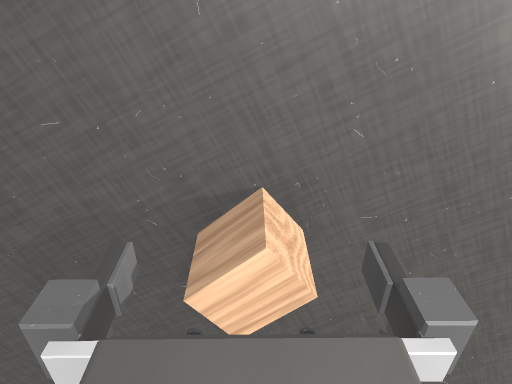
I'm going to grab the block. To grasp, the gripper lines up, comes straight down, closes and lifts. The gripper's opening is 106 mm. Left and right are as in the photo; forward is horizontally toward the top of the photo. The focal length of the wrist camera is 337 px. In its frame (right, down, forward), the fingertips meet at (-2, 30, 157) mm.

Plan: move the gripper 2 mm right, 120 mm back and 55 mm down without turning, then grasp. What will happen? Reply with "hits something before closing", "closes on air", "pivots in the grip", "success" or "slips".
closes on air

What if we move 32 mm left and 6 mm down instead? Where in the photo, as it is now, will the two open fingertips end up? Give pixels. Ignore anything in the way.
(72, 248) and (294, 247)

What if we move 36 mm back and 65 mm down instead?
(173, 232) and (328, 231)

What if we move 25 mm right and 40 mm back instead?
(197, 313) and (398, 312)

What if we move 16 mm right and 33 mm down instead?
(182, 215) and (374, 214)
